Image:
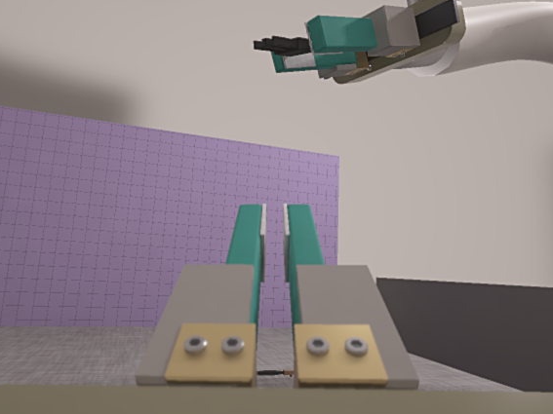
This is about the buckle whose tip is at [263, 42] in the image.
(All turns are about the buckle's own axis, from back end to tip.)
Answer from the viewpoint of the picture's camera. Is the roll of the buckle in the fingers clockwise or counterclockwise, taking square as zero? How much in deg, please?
clockwise, 12°
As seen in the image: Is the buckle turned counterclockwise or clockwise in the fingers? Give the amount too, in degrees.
clockwise, 12°
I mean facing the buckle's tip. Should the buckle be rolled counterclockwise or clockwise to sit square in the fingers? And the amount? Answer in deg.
counterclockwise, 12°
